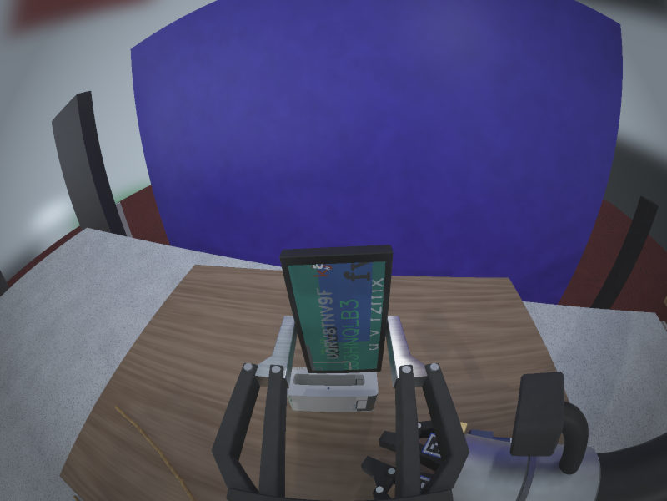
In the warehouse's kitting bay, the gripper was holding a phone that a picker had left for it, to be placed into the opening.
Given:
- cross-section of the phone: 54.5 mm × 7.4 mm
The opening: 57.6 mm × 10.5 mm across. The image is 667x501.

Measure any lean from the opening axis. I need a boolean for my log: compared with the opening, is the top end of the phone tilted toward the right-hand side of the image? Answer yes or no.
no
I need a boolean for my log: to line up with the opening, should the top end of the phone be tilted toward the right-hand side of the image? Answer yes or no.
yes
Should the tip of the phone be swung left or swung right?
It should be swung left.
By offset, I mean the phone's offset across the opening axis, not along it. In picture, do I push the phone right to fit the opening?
No
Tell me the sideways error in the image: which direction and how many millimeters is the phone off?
Right, 12.4 mm
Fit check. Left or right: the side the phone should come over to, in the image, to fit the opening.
Left
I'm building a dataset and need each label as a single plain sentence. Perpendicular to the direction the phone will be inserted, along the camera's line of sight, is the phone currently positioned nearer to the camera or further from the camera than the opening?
It is positioned nearer to the camera.
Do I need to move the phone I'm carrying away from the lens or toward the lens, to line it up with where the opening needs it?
I need to move it away from the lens.
